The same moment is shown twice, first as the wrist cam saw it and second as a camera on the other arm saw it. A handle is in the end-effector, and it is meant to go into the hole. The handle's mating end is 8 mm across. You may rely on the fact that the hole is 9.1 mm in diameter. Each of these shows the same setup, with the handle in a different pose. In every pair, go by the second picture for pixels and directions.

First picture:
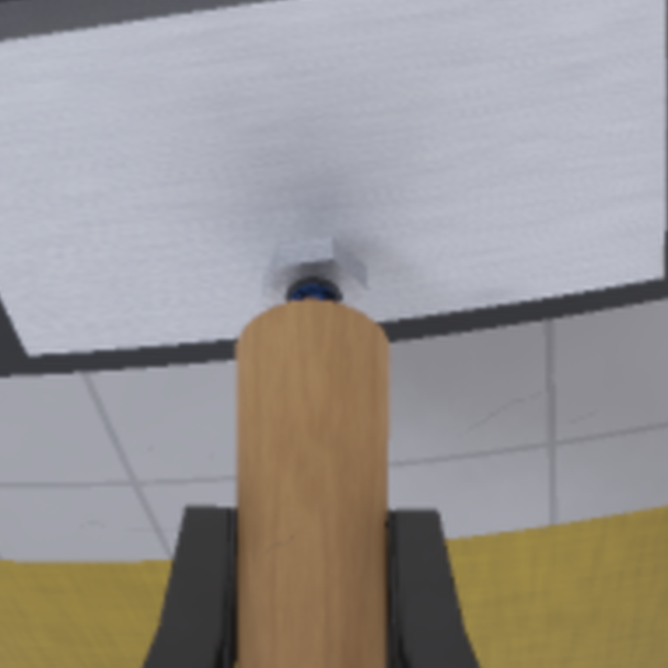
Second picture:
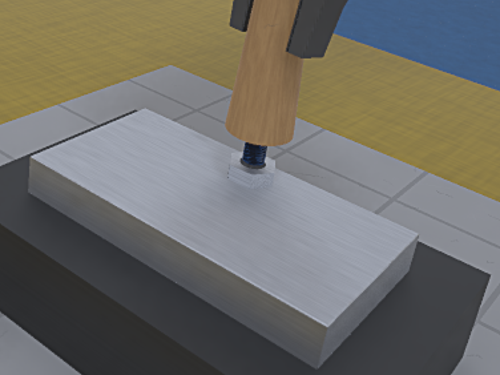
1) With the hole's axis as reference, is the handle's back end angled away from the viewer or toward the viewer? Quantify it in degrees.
0.0 deg
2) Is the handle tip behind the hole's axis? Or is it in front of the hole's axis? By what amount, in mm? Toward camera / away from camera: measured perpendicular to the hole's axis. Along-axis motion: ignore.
0.0 mm
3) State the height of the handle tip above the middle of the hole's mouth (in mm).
0.8

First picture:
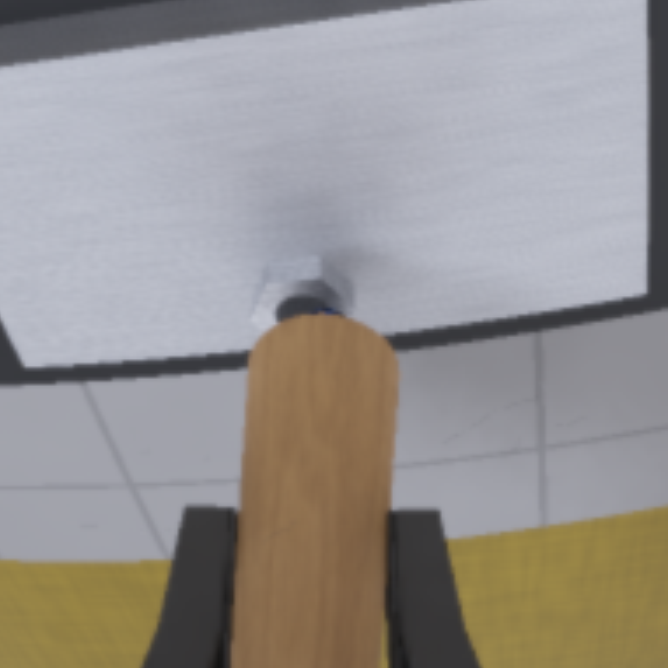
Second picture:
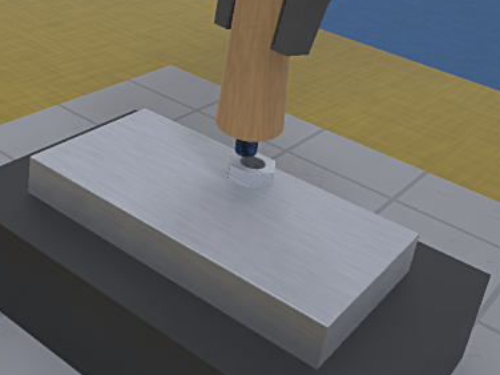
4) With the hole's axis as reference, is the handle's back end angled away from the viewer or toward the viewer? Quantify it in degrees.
7.3 deg toward
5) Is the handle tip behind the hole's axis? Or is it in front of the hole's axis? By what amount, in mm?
2.6 mm behind
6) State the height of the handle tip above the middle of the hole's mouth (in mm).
2.3

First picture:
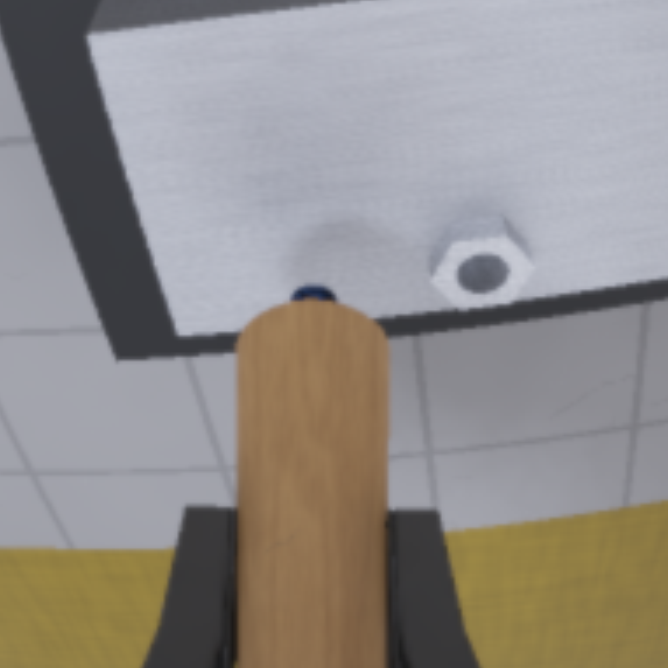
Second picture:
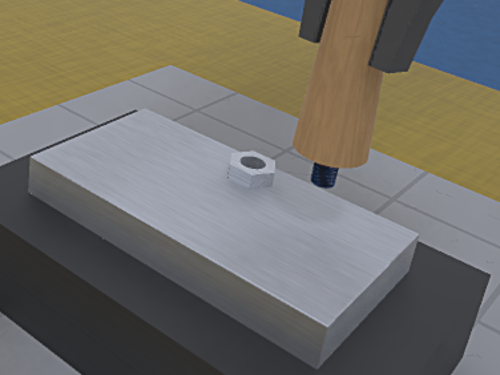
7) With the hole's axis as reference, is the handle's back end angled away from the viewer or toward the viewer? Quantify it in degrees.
0.0 deg
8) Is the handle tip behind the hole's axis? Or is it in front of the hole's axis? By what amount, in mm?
15.6 mm in front
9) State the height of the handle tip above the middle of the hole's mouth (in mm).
6.8

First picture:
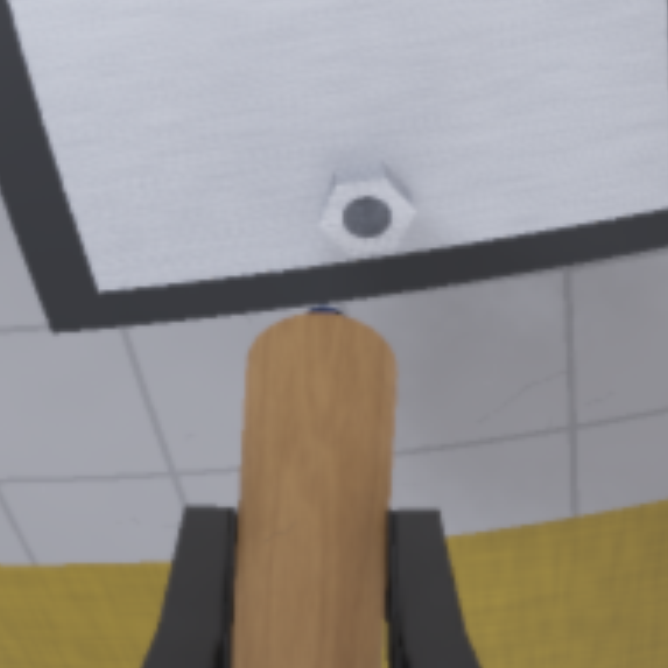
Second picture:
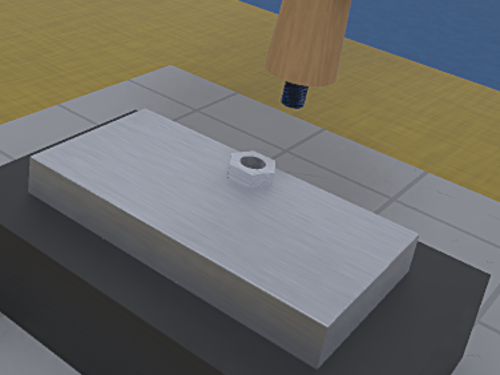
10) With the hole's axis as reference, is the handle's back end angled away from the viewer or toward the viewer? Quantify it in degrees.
1.2 deg toward
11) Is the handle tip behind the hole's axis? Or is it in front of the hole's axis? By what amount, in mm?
0.6 mm in front
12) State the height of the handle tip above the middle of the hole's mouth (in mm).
25.0

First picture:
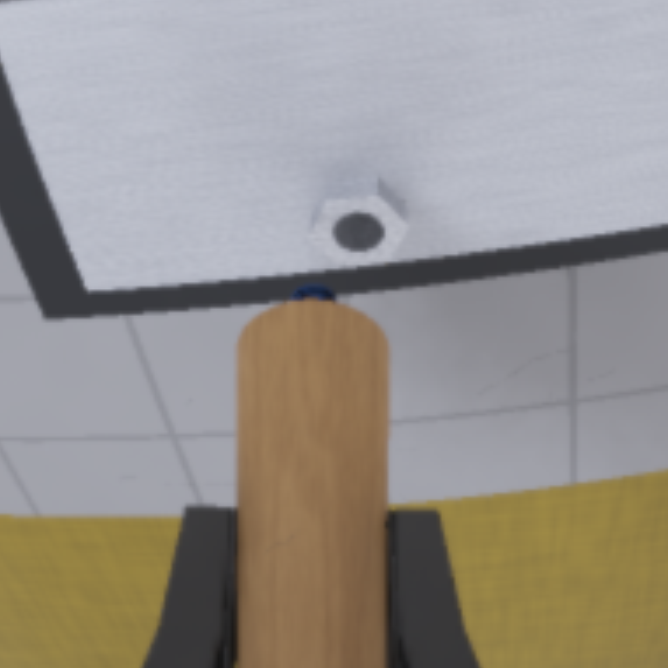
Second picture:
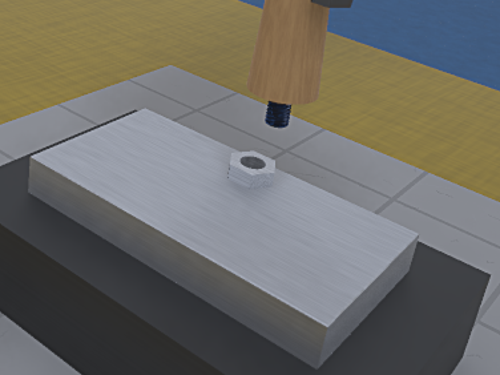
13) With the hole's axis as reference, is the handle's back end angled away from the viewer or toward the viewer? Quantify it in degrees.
0.9 deg away
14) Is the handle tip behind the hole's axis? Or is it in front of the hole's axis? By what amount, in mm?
4.9 mm in front
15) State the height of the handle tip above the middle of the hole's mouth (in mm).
18.8
